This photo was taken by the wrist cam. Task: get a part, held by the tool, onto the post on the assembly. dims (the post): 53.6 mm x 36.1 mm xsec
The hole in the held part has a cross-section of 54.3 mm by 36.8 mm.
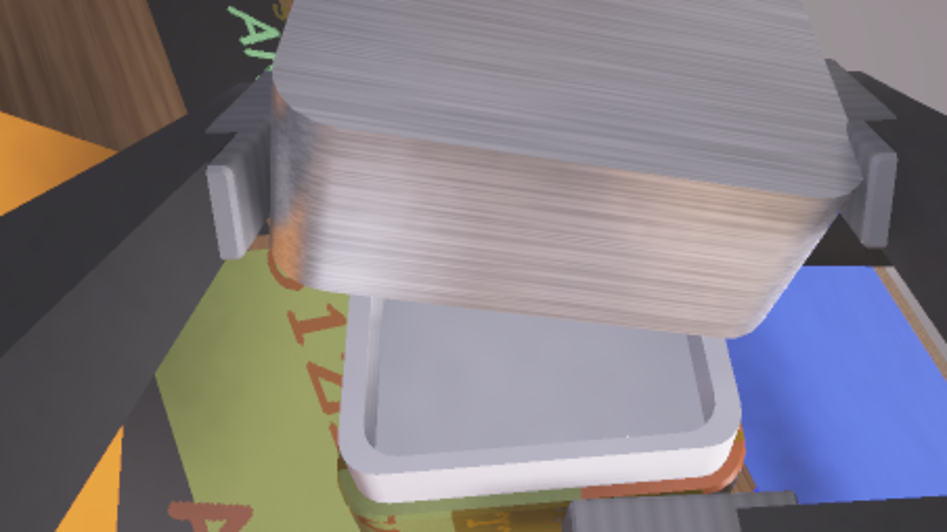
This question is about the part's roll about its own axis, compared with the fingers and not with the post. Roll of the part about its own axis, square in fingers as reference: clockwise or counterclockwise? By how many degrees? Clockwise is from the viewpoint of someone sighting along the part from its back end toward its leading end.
0°
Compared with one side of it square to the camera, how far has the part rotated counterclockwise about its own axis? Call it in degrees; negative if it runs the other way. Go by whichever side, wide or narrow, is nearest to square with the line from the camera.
+13
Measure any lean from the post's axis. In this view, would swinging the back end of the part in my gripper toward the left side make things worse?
No
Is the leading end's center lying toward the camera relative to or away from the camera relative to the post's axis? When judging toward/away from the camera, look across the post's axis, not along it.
Away
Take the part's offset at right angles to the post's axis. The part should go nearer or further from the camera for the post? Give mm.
Nearer, 5.8 mm.
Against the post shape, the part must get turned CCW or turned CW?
CCW
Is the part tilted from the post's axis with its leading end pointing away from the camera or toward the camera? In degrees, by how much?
Toward, 4°
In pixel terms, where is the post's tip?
(534, 333)
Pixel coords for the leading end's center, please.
(528, 179)
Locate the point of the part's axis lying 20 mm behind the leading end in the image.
(567, 57)
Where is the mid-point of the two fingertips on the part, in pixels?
(549, 100)
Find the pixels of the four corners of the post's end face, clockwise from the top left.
(354, 240), (695, 215), (750, 443), (334, 478)
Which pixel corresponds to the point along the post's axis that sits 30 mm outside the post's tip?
(529, 209)
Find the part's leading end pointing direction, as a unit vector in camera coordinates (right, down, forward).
[-0.22, 0.71, 0.66]
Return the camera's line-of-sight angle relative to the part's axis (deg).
43°
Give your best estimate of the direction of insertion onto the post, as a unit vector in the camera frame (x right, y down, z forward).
[0.02, 0.68, 0.73]
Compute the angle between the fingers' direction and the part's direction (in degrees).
67°
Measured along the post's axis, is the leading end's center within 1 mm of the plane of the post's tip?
No
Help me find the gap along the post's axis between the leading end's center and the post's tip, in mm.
28.1 mm
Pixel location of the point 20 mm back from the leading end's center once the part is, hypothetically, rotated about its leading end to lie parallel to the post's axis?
(524, 64)
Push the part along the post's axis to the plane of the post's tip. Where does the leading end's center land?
(533, 297)
